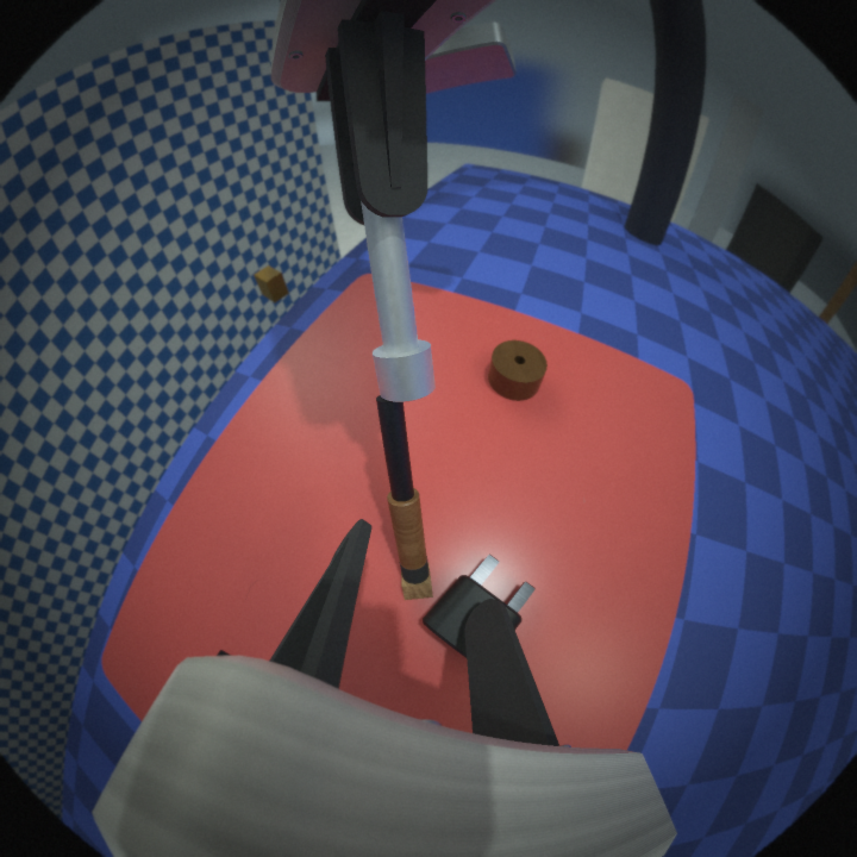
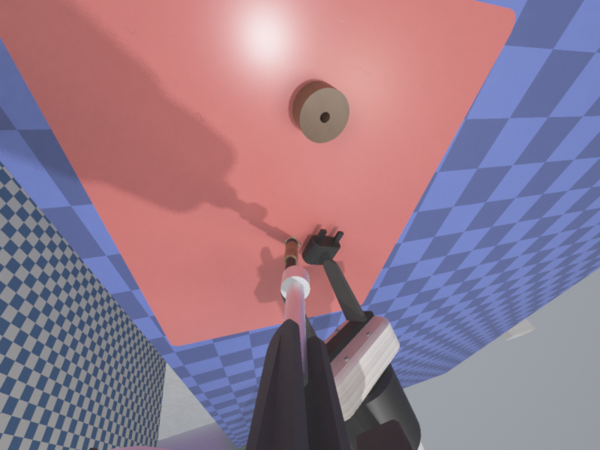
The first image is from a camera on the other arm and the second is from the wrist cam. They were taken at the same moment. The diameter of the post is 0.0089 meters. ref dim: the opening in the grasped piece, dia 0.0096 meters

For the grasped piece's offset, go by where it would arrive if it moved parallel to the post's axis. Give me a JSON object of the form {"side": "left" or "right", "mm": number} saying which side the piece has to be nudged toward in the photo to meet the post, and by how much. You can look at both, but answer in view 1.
{"side": "left", "mm": 6.4}

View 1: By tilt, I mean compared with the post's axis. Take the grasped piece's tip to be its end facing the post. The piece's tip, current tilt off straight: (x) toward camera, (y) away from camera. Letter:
y

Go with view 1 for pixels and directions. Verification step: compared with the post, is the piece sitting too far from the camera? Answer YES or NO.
YES

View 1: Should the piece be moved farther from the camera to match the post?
No

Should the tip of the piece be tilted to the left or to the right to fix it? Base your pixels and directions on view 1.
The tip should be tilted to the left.
